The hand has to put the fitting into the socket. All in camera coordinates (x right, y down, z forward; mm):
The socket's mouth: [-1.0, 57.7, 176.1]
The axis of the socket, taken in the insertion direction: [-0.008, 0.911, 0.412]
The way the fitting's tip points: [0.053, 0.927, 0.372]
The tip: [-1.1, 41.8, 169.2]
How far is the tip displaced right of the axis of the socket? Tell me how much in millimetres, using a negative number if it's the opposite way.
0
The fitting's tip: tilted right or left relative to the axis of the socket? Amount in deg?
right, 4°
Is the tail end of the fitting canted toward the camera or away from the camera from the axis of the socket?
away
